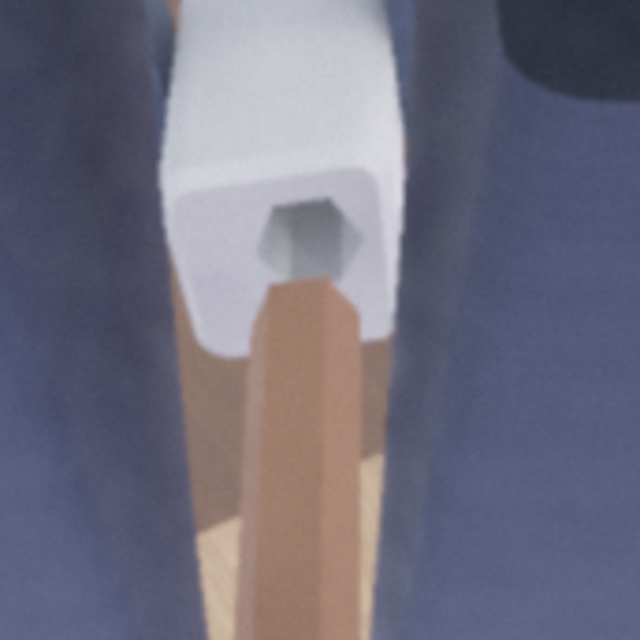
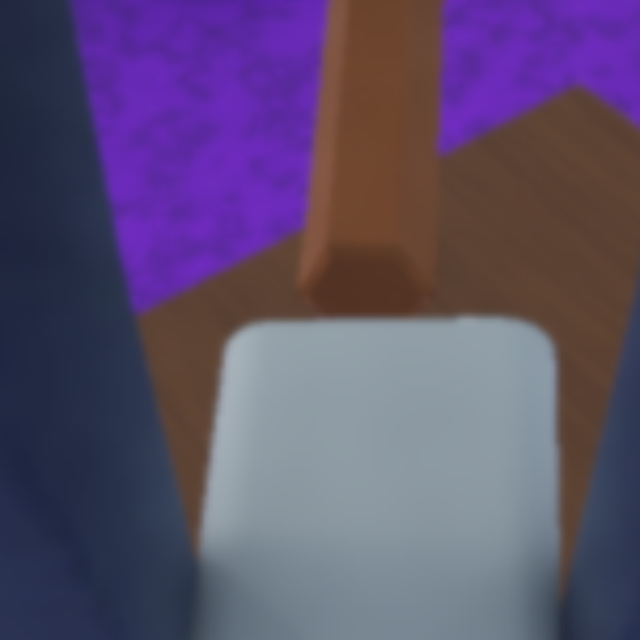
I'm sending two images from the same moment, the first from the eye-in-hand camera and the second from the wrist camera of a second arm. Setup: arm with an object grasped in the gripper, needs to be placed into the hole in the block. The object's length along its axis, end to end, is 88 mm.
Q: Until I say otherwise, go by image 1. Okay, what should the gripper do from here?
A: It's lined up and straight, so guide it straight in.
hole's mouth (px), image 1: (308, 244)
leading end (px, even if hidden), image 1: (305, 315)
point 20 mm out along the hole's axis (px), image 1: (304, 377)
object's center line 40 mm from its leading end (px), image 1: (296, 627)
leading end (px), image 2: (365, 296)
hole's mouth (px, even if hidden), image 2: (357, 394)
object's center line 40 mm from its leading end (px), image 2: (385, 11)
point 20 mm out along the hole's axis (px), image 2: (369, 223)
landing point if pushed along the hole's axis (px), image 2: (358, 394)
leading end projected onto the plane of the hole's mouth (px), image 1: (307, 245)
